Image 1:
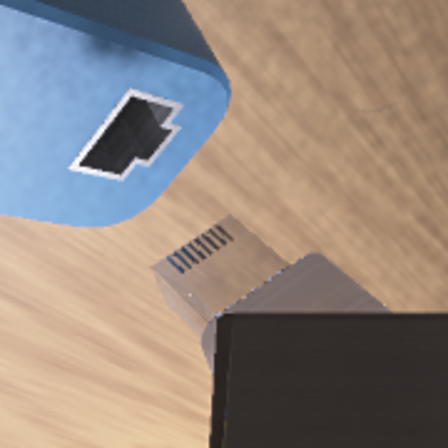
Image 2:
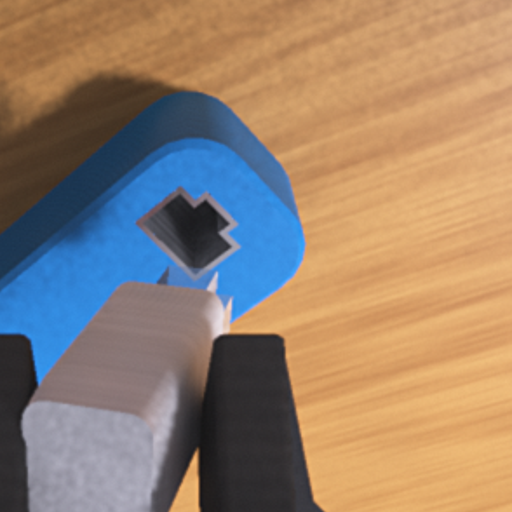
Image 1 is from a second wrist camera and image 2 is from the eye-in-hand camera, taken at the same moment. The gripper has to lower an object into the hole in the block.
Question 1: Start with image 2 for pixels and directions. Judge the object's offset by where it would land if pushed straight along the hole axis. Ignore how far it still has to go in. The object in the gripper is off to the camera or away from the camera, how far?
To the camera, 1 mm.

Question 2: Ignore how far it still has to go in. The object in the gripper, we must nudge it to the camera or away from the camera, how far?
Away from the camera, 1 mm.
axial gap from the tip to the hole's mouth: 21 mm
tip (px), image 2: x=191, y=307
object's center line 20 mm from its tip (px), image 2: x=156, y=364
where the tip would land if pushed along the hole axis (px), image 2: x=184, y=231
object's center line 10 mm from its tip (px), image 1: x=244, y=302
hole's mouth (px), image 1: x=126, y=136
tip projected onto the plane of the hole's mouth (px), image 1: x=130, y=132
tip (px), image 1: x=196, y=258

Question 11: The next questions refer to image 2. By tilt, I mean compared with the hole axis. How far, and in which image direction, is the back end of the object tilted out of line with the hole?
14° to the left

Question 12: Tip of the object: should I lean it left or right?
Left.

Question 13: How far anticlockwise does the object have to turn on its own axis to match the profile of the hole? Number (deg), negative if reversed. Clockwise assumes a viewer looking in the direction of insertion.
42
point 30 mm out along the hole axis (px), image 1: x=224, y=323
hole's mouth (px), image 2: x=187, y=234
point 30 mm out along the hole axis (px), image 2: x=198, y=351

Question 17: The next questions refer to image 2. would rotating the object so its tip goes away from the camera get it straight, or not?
no

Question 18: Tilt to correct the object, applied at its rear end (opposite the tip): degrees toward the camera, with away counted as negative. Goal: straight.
-15°

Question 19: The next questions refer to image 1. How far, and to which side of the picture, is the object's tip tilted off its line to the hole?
14° to the left

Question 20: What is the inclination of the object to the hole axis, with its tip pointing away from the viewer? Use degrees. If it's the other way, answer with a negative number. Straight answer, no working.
14

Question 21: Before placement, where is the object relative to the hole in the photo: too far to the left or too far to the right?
It's too far to the right.

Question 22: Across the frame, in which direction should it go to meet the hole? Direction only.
left
